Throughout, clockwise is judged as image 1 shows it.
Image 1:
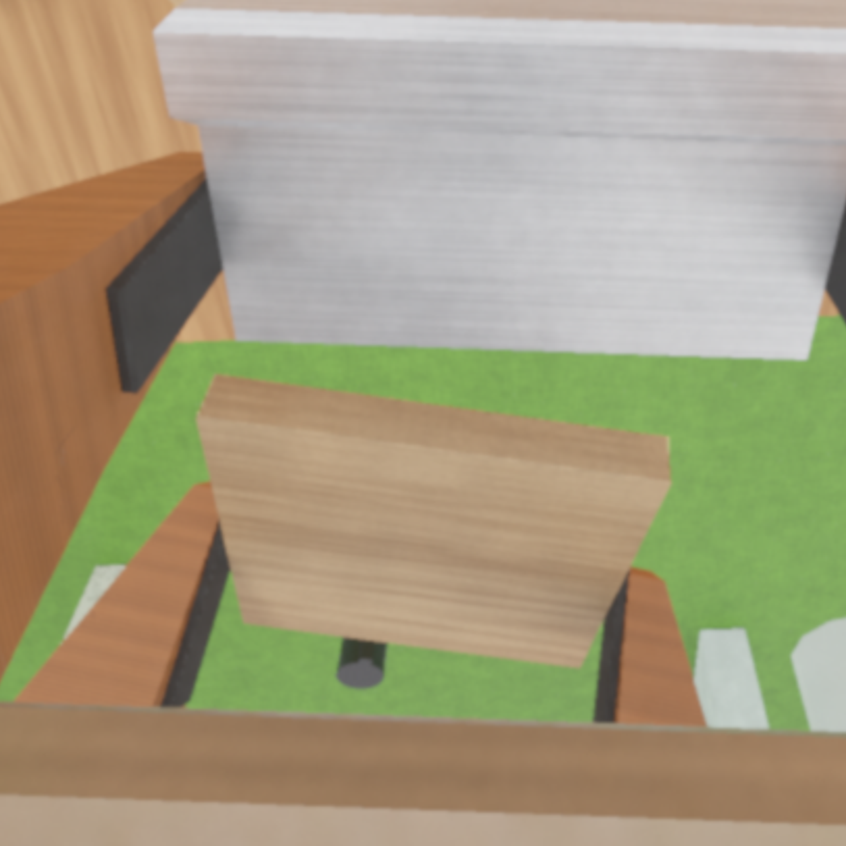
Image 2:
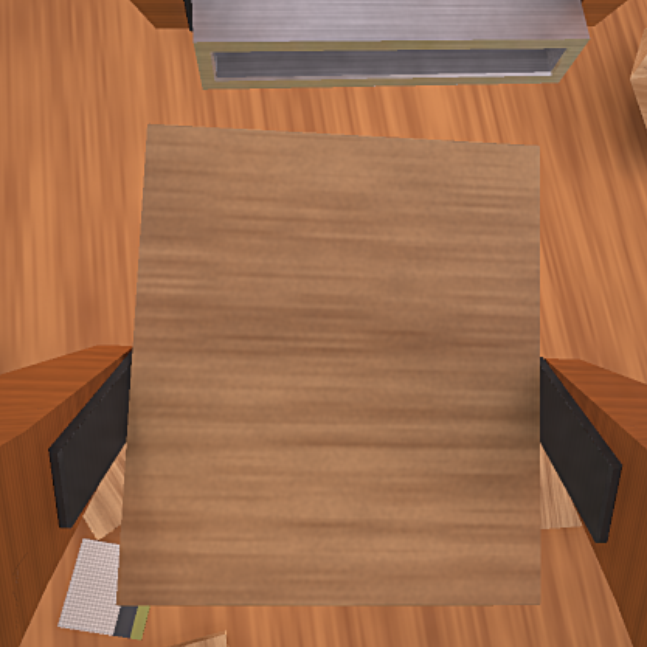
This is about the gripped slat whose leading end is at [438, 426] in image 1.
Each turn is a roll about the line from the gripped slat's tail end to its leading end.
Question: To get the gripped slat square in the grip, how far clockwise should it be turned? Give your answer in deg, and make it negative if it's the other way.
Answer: 4
